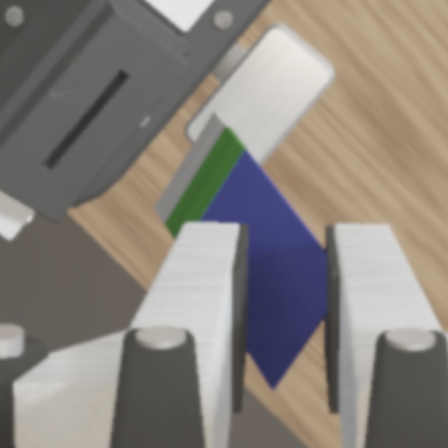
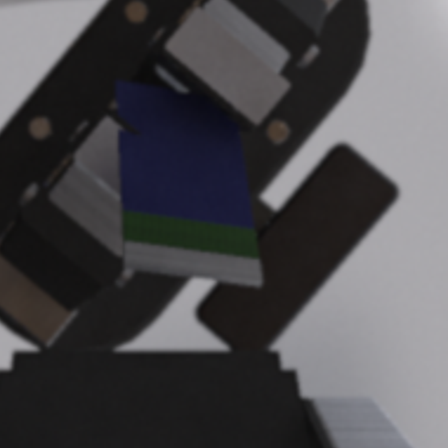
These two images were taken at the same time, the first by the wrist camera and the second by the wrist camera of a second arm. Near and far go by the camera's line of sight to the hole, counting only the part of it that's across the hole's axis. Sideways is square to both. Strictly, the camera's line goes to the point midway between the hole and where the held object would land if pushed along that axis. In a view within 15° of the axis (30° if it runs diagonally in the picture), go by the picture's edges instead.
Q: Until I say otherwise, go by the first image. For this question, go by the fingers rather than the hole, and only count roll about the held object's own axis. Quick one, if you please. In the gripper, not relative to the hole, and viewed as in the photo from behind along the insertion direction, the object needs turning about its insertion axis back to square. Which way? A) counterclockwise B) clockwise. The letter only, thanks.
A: A
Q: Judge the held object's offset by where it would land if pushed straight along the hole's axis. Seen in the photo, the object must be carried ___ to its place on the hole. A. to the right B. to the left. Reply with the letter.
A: B
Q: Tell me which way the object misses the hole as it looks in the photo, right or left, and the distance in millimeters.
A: Right, 10.7 millimeters
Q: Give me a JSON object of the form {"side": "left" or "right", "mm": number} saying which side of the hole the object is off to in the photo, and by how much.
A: {"side": "right", "mm": 10.7}
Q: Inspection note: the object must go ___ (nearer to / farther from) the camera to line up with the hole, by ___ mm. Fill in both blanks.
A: Nearer to, 8.4 mm
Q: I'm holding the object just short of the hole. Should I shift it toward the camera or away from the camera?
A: I should shift it toward the camera.
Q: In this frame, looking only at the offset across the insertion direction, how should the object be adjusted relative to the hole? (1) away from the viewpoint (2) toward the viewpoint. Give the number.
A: 2
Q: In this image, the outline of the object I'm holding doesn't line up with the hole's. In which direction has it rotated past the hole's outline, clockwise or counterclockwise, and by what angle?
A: Counterclockwise, 13°.
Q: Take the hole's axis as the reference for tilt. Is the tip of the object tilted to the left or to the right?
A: The tip is tilted to the left.
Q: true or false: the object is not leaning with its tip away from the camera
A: true
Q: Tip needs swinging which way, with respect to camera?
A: Away from the camera.
